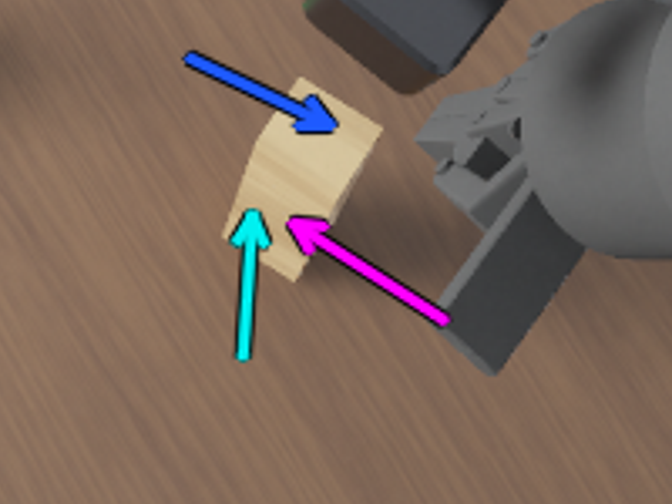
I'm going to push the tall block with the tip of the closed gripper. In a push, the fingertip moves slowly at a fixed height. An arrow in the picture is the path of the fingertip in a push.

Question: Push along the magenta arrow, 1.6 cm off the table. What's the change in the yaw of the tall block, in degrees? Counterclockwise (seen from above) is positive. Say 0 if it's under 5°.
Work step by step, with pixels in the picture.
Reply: The push goes from (443, 319) to (294, 223).
In the picture, it goes mostly left.
The center of mass is at (297, 186). Projected to the push's height, it's at (283, 216).
The push's line passes through the center of mass.
Pushing left, through the center of mass, slides it with almost no turn.
Answer: 0
